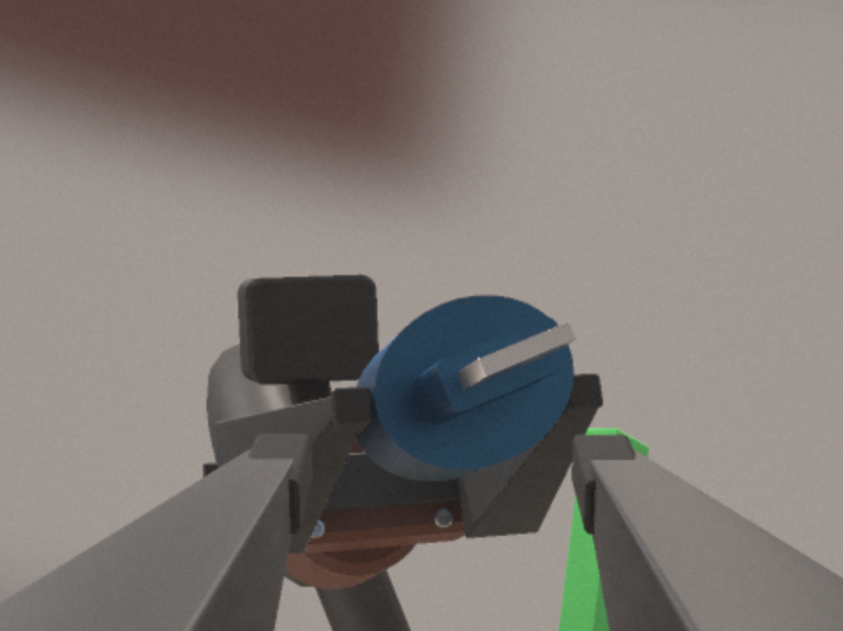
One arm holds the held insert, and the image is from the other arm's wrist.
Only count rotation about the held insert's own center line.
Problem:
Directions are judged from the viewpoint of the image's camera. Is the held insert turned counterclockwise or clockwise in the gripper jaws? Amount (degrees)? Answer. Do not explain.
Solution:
18.7 degrees counterclockwise
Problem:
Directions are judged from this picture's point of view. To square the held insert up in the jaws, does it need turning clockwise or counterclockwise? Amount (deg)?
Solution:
18.7 degrees clockwise
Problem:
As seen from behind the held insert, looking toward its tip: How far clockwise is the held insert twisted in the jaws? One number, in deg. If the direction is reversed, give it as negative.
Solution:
18.7
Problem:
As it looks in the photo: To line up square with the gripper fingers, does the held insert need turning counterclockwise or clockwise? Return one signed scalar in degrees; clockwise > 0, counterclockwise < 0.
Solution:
18.7
